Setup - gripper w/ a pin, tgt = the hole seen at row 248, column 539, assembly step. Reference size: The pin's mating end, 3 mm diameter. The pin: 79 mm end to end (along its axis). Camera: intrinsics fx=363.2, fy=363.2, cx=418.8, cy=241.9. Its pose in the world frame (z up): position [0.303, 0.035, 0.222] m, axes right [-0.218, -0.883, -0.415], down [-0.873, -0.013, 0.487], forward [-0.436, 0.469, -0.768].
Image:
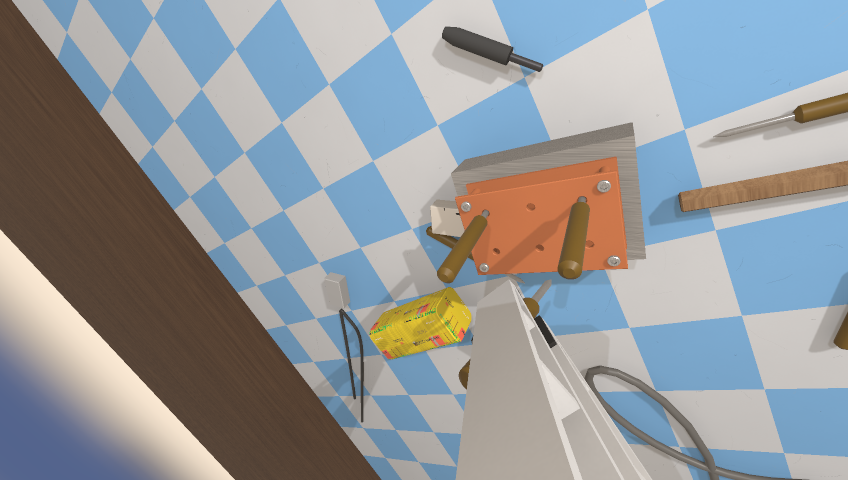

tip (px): (550, 279)
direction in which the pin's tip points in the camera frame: [0.56, -0.27, 0.78]
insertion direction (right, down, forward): [0.42, -0.49, 0.77]
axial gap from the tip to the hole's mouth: 30.9 mm
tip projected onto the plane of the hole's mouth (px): (559, 244)
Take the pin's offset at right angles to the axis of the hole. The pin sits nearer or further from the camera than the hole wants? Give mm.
Nearer, 4.9 mm.
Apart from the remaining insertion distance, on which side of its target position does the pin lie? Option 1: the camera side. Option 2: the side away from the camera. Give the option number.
1
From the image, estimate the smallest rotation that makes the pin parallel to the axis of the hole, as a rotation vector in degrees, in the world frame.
[7, -13, 0]
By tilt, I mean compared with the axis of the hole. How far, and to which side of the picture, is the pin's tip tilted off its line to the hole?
11° to the right
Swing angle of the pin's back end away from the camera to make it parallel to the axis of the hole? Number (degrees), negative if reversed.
11
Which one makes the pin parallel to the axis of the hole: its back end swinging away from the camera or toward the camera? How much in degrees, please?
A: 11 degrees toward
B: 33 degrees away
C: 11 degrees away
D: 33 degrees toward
C
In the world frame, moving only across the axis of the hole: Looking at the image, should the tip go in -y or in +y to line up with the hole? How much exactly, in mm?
+y, 9.7 mm
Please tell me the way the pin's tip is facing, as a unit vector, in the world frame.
[-0.23, -0.12, -0.97]
